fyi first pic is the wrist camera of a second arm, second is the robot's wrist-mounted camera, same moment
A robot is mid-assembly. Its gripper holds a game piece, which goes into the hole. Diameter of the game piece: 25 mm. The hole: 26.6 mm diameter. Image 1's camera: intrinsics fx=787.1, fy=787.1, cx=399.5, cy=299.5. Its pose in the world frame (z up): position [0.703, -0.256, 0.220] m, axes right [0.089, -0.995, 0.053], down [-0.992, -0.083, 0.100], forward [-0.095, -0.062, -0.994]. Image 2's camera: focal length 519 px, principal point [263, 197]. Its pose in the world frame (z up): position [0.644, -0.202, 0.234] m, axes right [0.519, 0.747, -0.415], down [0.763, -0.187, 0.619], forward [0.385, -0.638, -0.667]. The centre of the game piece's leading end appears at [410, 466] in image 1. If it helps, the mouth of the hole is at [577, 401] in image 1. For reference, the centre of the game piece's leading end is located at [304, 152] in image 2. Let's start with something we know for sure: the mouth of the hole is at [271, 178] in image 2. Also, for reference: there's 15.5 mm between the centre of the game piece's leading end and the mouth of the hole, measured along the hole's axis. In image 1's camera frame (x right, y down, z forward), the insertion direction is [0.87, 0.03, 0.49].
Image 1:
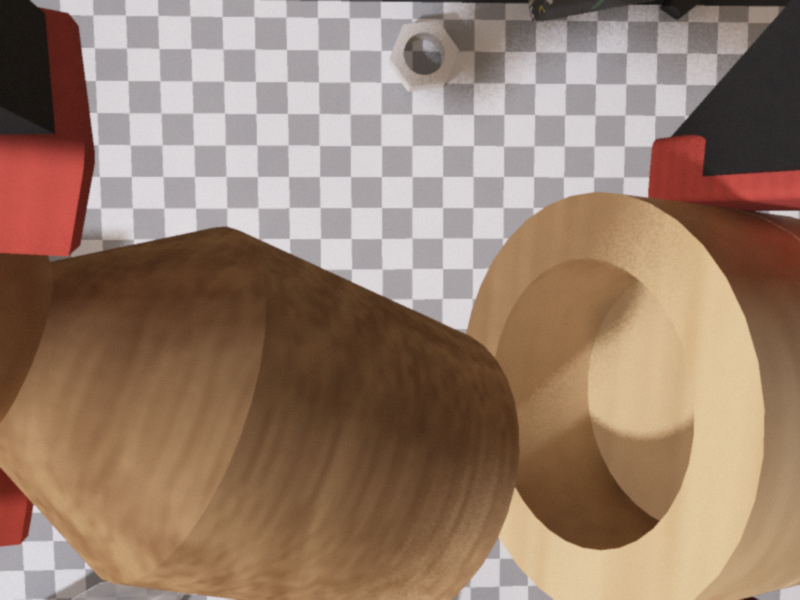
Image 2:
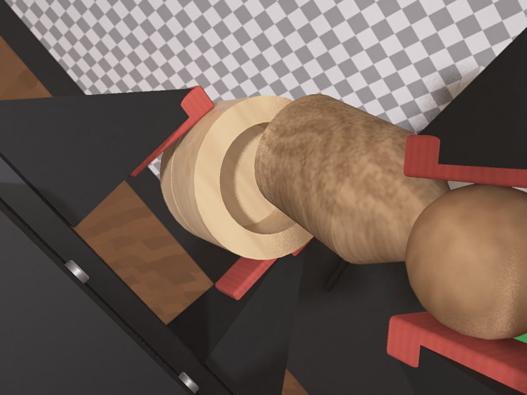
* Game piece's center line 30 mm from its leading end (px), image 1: [75, 368]
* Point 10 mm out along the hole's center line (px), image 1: [489, 405]
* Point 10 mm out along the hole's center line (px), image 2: [294, 182]
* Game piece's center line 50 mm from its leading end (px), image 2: [524, 283]
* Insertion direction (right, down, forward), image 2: [-0.49, -0.11, 0.87]
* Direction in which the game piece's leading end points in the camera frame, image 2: [-0.55, -0.42, 0.72]
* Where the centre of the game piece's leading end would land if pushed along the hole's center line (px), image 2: [267, 150]
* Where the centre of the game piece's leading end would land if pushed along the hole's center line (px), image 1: [548, 454]
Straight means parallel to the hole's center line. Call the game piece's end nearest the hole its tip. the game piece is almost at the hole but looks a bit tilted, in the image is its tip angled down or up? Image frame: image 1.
its tip is angled down.
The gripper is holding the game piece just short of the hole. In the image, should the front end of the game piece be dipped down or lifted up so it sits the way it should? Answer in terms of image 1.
up
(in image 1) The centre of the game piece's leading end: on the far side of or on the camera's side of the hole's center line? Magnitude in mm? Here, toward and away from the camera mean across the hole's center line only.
Far side, 4.8 mm
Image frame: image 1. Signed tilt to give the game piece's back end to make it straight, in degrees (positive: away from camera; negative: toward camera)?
+13°
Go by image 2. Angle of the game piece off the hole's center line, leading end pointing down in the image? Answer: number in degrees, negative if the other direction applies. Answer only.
-18
